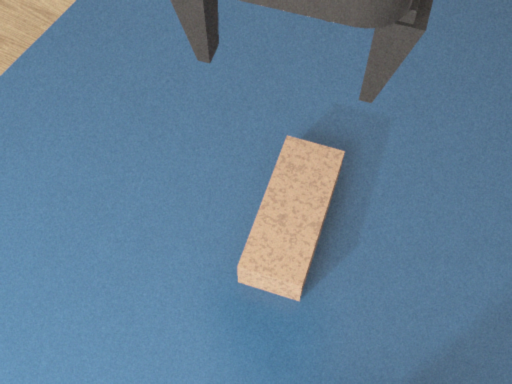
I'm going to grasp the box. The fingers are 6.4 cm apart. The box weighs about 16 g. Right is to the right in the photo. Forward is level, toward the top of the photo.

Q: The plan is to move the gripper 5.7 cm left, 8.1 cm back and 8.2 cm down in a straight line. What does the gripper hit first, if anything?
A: Nothing
